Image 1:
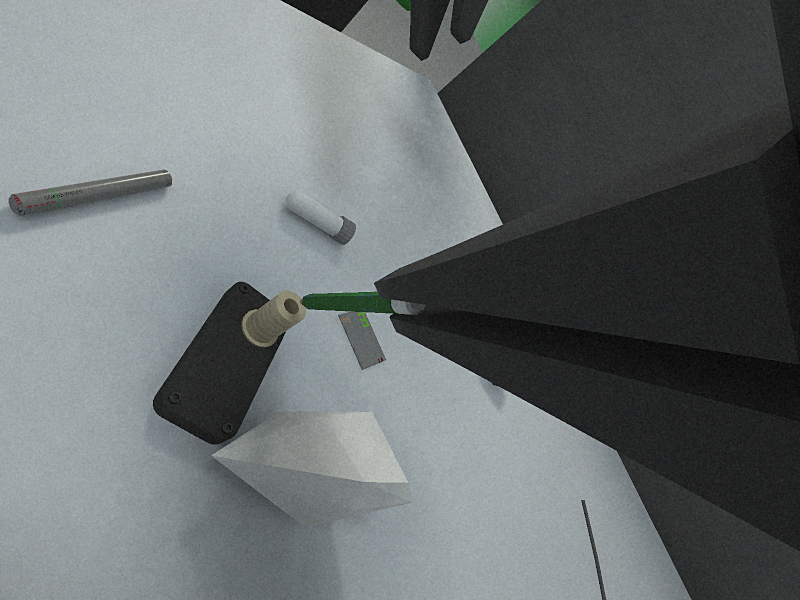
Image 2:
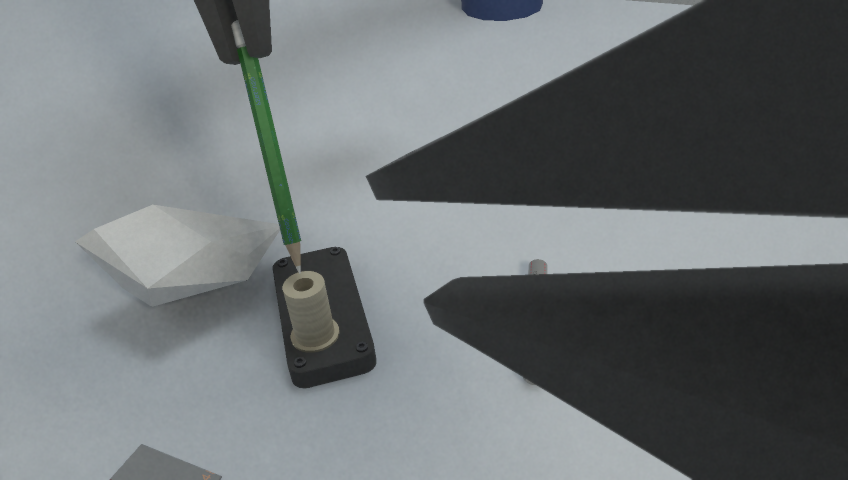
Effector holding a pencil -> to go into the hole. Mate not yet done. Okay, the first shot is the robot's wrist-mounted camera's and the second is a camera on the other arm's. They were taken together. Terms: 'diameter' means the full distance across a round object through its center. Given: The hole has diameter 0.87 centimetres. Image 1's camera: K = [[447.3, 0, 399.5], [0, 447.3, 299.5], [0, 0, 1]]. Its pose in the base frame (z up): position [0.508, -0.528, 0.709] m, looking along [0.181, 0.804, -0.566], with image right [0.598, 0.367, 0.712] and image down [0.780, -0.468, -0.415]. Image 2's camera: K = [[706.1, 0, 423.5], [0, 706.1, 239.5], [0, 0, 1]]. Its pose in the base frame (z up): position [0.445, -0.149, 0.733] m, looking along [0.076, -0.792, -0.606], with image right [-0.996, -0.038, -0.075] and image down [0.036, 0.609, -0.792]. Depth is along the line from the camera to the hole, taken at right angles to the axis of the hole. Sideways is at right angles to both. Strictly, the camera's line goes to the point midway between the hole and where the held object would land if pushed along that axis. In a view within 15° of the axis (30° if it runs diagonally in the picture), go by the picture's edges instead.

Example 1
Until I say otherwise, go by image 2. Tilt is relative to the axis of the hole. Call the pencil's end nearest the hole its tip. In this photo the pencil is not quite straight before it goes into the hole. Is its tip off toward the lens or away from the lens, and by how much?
Toward the lens, 31°

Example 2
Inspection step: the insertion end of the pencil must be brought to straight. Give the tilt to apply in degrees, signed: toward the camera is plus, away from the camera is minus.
-31°

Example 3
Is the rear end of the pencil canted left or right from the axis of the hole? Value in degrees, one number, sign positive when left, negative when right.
0

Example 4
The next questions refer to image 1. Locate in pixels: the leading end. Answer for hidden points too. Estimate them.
(299, 301)

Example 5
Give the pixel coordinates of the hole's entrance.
(291, 306)

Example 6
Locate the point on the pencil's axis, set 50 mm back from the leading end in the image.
(342, 301)

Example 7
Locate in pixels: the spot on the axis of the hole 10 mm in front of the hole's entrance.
(303, 298)

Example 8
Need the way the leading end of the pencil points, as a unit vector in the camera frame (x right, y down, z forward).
[-0.53, 0.00, 0.85]

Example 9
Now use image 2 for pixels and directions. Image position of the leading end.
(299, 273)

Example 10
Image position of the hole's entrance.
(303, 284)

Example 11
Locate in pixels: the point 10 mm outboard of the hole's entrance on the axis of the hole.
(299, 266)

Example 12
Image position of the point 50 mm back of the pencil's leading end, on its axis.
(271, 154)

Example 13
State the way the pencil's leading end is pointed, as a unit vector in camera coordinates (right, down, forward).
[0.21, 0.97, 0.12]

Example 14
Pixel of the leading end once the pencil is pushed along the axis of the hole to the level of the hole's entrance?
(302, 284)

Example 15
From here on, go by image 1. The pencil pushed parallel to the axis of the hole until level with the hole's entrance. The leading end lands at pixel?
(292, 306)
